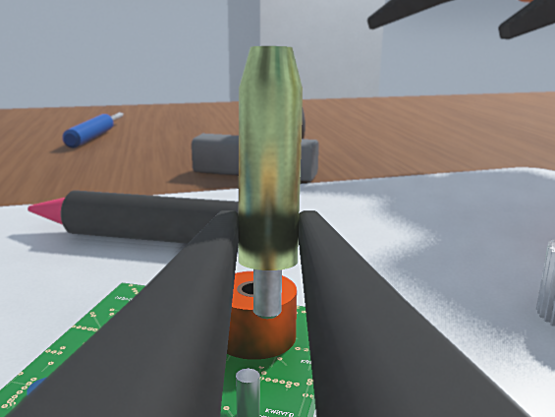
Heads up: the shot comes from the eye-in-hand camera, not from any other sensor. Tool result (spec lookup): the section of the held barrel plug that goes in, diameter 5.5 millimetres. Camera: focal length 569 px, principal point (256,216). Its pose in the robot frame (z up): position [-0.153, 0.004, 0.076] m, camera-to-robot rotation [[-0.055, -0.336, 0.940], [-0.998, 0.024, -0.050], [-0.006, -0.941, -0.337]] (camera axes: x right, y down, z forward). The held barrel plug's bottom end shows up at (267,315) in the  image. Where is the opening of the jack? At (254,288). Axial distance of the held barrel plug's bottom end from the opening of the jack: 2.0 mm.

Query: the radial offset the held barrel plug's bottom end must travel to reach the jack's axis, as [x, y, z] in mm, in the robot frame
[15.3, 1.7, 0.0]
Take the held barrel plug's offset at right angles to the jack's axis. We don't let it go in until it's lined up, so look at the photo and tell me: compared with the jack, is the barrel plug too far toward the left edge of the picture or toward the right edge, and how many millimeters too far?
Toward the right edge, 2.6 mm
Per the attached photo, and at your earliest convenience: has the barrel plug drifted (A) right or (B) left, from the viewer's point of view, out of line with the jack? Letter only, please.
A
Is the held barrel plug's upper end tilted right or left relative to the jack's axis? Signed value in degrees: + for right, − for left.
1
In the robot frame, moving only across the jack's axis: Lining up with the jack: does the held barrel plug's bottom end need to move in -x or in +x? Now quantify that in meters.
+x, 0.0153 m
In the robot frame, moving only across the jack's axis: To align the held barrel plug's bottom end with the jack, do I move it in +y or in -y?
+y
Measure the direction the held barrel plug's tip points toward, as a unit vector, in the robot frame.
[-0.12, 0.02, -0.99]
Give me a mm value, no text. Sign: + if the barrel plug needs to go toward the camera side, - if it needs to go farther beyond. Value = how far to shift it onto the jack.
-15.1
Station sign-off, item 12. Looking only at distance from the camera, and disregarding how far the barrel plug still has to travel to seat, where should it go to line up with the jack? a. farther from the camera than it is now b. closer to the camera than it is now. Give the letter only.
a
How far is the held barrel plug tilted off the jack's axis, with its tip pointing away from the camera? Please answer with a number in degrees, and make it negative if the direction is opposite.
-7
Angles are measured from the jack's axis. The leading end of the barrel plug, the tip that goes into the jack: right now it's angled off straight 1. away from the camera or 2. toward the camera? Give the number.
2
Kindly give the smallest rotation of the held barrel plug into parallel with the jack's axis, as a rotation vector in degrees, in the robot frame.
[-1, -7, 0]
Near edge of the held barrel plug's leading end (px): (267,318)
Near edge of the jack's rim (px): (254,294)
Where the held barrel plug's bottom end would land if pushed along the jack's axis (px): (267,324)
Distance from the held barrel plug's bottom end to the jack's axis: 0.0154 m
